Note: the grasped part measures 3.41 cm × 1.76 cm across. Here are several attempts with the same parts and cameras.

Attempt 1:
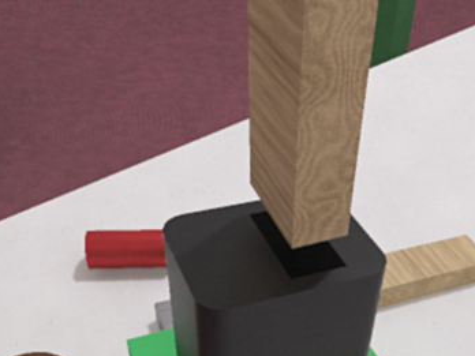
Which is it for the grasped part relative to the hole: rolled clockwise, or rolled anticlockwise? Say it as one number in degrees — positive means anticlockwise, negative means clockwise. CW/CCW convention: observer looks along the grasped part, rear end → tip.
0.0
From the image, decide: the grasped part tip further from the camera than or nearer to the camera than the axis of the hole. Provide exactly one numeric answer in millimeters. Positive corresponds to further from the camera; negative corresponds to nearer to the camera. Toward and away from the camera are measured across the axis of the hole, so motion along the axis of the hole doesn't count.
3
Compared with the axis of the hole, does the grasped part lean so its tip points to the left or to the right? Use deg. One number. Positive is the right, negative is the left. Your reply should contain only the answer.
0.6
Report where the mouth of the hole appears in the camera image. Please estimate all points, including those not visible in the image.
(296, 239)
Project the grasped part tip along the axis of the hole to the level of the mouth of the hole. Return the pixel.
(294, 233)

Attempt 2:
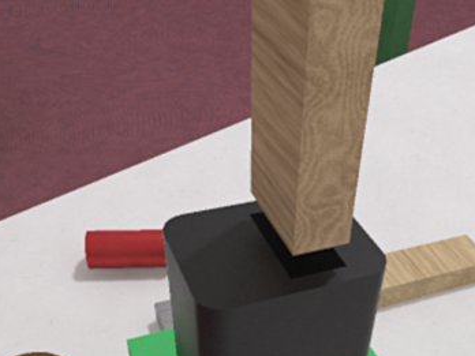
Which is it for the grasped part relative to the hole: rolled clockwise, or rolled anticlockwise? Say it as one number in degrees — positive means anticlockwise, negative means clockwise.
0.0
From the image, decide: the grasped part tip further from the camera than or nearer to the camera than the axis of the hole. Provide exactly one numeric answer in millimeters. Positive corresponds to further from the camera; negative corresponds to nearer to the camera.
0
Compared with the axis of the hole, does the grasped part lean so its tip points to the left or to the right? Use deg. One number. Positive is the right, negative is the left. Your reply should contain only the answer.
0.0
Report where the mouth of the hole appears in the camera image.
(296, 239)
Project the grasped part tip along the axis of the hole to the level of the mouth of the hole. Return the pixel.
(296, 239)

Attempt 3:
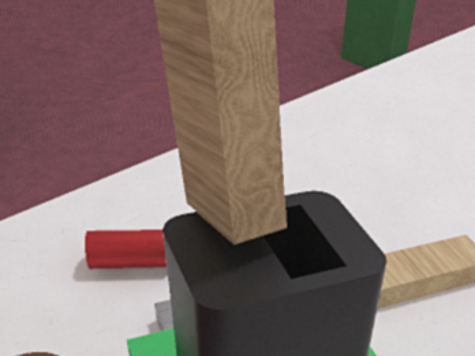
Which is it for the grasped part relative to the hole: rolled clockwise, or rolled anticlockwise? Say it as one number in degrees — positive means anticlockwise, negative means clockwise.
8.2
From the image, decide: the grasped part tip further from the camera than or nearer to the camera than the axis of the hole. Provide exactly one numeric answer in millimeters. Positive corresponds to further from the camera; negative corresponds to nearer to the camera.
6
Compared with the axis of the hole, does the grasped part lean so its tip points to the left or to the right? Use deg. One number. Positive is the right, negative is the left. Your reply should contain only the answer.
5.5
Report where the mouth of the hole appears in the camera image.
(296, 239)
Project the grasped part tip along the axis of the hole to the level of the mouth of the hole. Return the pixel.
(234, 224)
